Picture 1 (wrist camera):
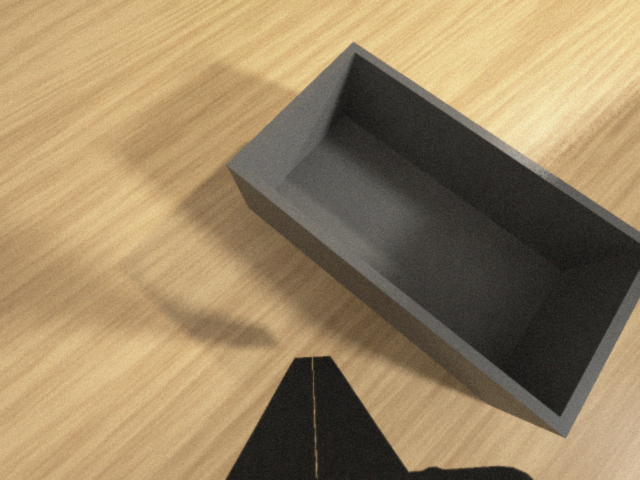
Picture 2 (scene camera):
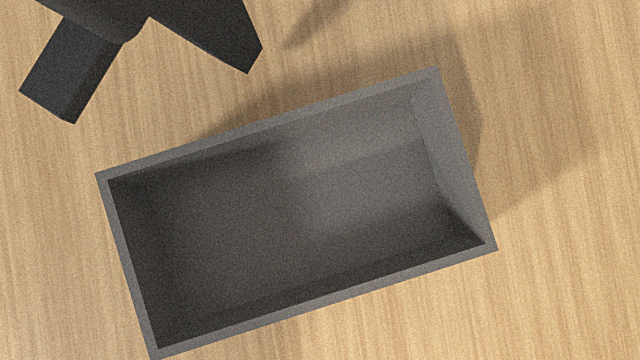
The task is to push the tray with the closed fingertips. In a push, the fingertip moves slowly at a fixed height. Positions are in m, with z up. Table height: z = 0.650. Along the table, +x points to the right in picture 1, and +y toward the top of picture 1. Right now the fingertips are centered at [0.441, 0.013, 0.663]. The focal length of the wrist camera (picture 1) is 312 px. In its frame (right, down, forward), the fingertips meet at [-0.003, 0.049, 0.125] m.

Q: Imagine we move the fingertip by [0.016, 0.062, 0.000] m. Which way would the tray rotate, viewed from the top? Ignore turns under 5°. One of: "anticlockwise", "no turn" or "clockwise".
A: clockwise

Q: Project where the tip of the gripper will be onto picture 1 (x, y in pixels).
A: [349, 218]

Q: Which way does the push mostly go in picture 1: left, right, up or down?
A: up

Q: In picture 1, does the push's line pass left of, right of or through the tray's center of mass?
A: Left of it
